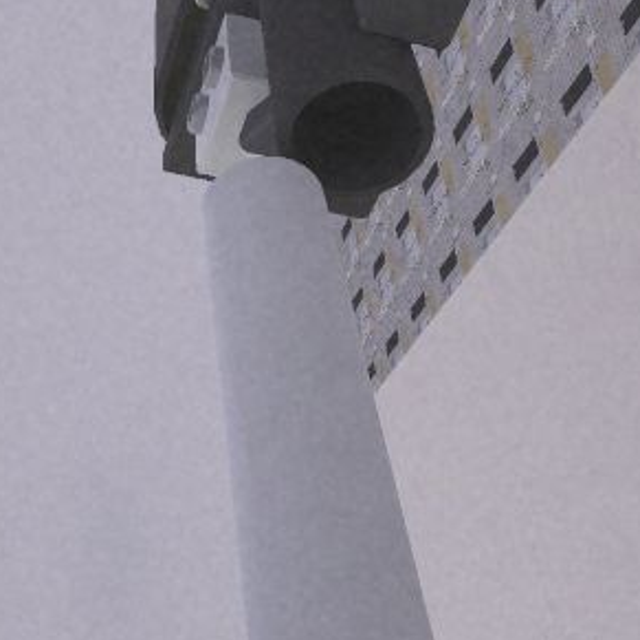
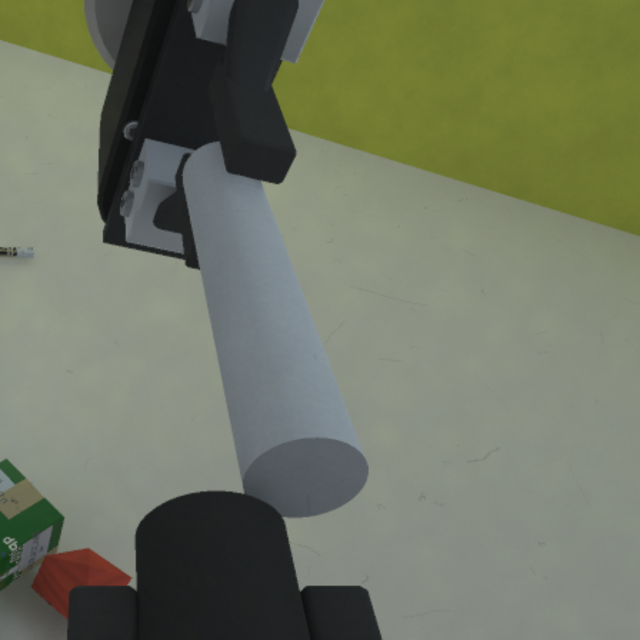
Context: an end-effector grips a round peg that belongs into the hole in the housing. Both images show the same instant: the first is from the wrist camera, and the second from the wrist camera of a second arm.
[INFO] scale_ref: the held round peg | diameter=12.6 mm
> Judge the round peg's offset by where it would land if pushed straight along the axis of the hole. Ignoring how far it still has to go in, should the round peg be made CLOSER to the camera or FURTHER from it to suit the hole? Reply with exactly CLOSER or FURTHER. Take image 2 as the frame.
FURTHER
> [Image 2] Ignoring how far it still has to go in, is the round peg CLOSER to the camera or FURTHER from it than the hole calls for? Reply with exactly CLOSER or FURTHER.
CLOSER
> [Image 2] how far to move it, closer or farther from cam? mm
farther, 4.5 mm
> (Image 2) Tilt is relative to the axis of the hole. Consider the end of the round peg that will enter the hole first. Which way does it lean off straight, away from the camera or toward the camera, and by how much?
Toward the camera, 2.3°
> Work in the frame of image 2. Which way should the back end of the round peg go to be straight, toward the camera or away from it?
Toward the camera, by 2.3°.
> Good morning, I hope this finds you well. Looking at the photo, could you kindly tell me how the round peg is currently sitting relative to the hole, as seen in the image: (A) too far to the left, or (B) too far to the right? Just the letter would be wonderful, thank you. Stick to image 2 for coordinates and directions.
B
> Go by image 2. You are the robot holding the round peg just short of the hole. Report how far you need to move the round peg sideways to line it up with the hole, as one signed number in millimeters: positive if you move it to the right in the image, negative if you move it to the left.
-10.6 mm
